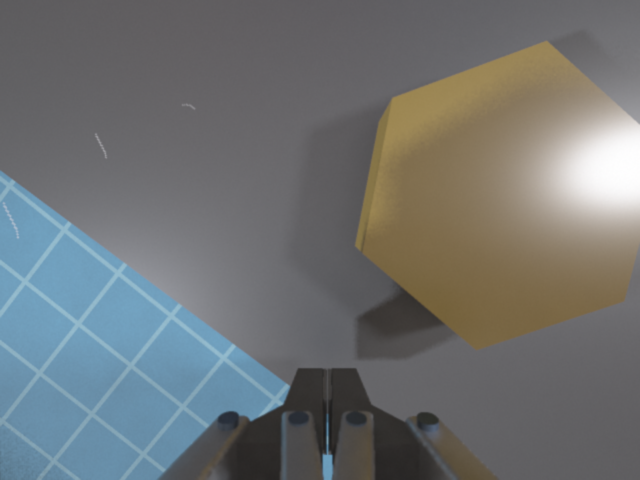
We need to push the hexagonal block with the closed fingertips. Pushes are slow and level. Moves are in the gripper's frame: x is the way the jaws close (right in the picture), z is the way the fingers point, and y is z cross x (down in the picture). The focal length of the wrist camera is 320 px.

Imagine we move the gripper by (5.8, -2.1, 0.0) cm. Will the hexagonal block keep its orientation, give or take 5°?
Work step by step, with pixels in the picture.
The push goes from (327, 392) to (522, 324).
In the picture, it goes mostly right.
The center of mass is at (489, 203). Projected to the push's height, it's at (500, 202).
The push's line passes below the center of mass.
Pushing right, below the center of mass, turns it counterclockwise.
Answer: No
